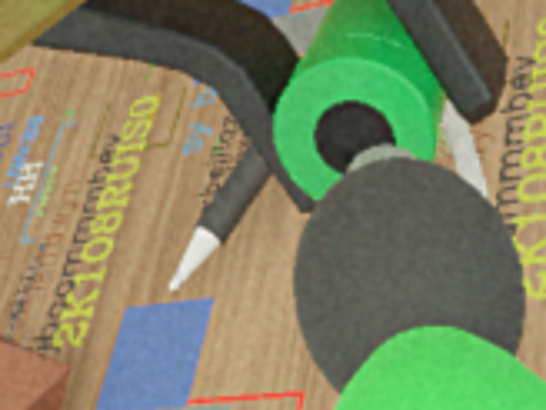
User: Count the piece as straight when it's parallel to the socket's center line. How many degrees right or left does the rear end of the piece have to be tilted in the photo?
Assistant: 12° left.
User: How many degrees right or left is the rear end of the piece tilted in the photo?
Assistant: 12° right.
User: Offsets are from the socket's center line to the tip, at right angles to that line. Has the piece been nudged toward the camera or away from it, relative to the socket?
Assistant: Toward it
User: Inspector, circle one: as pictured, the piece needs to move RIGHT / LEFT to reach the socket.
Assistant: Left
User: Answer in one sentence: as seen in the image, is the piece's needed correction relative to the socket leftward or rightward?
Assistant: Its needed correction is leftward.
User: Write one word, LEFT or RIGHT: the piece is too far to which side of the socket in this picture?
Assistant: RIGHT
